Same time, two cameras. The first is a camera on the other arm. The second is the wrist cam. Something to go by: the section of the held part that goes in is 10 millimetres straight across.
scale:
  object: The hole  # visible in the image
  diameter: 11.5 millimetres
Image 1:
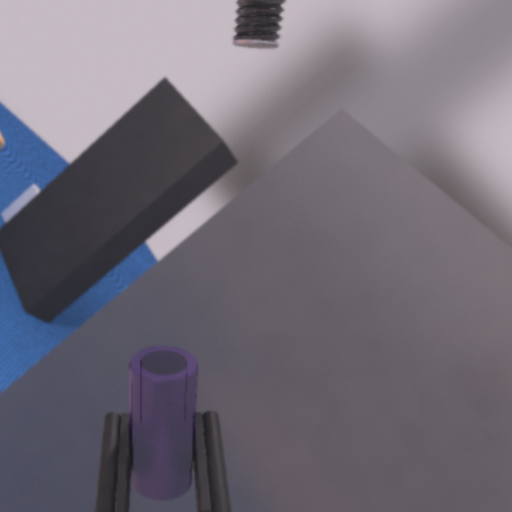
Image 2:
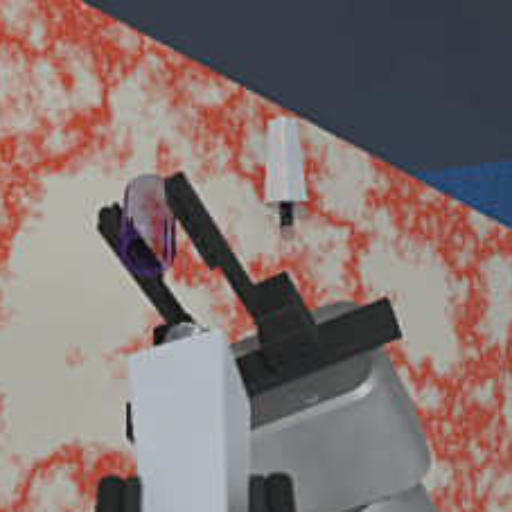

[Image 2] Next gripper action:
Swing the held part's tail end 5.7° away from the viewer, pivoting on its tip. Shift the held part 10.6 mm to the left and 17.4 mm away from the viewer. Then slide it straight in.
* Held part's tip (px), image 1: (255, 46)
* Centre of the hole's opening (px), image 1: (163, 362)
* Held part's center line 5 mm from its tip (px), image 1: (258, 18)
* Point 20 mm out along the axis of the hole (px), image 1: (165, 287)
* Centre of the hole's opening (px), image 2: (146, 252)
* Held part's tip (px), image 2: (187, 341)
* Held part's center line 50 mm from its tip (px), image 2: (194, 488)
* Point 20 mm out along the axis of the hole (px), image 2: (144, 288)
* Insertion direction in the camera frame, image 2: [-0.03, -0.52, 0.85]
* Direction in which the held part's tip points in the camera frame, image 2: [-0.04, -0.43, 0.90]
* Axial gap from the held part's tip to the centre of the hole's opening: 69.9 mm
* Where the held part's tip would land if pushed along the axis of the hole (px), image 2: (185, 199)
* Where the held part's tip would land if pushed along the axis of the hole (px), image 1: (231, 343)
